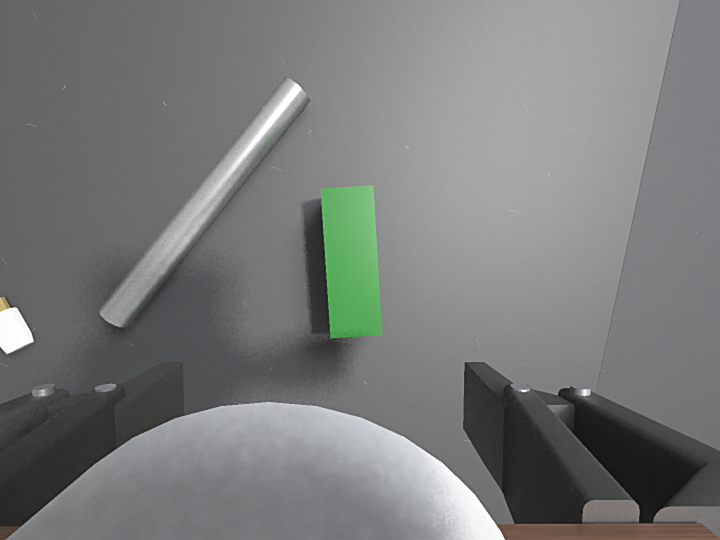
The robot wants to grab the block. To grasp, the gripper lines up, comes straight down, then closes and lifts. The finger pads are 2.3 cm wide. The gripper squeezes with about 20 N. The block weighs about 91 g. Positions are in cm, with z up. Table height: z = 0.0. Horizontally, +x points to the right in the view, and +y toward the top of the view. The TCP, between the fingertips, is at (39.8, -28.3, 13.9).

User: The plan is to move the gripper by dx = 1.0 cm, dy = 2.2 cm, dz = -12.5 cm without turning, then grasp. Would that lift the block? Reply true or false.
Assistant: true

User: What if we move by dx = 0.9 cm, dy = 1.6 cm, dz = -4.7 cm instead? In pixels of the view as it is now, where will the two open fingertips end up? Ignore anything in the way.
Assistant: (249, 319) and (456, 320)

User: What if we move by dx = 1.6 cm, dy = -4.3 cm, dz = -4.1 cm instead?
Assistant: (262, 457) and (472, 456)
